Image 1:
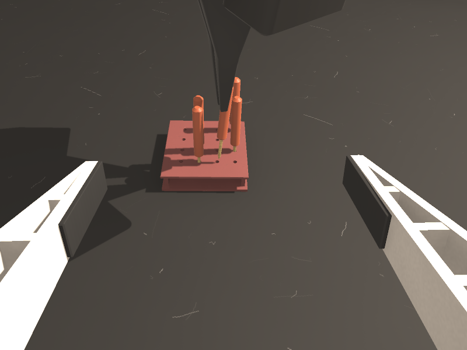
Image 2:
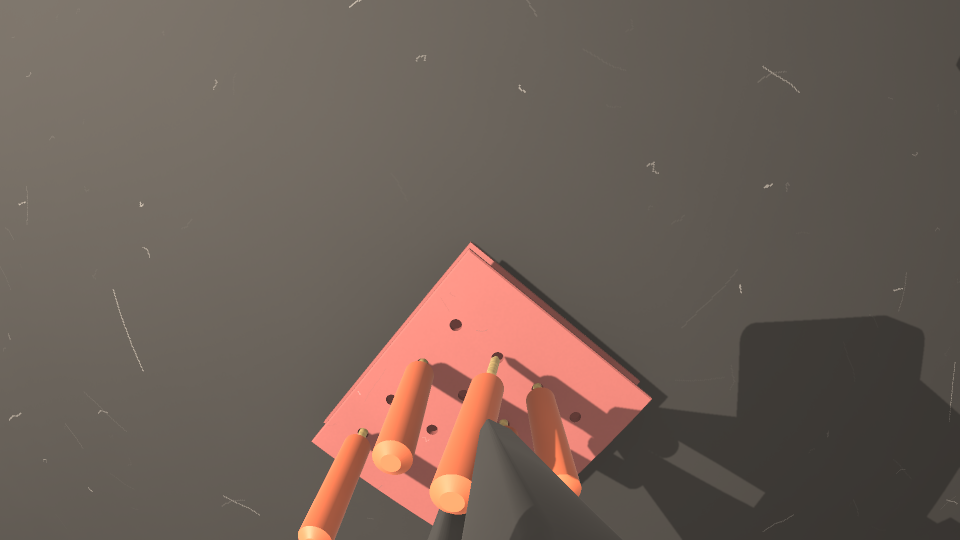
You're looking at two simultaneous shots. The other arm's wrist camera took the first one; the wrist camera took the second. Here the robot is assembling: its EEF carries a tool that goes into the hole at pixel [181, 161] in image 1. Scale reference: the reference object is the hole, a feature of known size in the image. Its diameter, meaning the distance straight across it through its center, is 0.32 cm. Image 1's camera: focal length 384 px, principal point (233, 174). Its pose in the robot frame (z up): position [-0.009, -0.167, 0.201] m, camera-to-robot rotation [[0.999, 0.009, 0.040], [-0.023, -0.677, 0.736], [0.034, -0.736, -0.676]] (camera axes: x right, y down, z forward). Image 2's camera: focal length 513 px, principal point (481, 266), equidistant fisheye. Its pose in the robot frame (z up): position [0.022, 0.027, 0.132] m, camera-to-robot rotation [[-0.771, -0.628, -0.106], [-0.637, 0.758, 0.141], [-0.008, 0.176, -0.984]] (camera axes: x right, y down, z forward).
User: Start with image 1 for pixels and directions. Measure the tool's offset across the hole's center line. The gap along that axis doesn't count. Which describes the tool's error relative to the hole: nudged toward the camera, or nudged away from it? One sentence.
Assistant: It's nudged toward the camera.
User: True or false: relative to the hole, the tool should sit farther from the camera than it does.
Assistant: True
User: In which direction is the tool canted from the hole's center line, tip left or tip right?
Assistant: Left
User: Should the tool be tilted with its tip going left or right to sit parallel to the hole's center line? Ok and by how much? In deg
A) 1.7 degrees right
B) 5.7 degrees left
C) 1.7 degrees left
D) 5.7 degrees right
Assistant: D
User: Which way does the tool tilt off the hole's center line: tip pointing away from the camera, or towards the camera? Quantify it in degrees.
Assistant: 3.9 degrees towards
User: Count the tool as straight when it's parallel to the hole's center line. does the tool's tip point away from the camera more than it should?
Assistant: no
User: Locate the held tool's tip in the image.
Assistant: (218, 159)
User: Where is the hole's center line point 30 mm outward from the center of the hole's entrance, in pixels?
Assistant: (178, 129)
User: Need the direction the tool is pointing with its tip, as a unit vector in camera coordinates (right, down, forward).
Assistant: [-0.13, 0.78, 0.61]
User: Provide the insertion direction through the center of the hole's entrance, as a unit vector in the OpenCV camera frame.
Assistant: [-0.03, 0.74, 0.68]
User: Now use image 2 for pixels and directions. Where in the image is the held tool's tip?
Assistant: (496, 356)
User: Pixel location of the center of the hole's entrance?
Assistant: (575, 417)
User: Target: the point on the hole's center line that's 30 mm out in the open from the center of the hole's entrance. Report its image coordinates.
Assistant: (596, 476)
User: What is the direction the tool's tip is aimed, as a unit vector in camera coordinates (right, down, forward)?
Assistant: [0.13, -0.17, 0.98]
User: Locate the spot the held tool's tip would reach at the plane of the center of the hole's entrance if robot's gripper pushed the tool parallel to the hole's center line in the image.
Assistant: (496, 351)
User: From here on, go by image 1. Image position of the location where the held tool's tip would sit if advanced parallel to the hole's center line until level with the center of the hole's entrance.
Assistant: (218, 162)
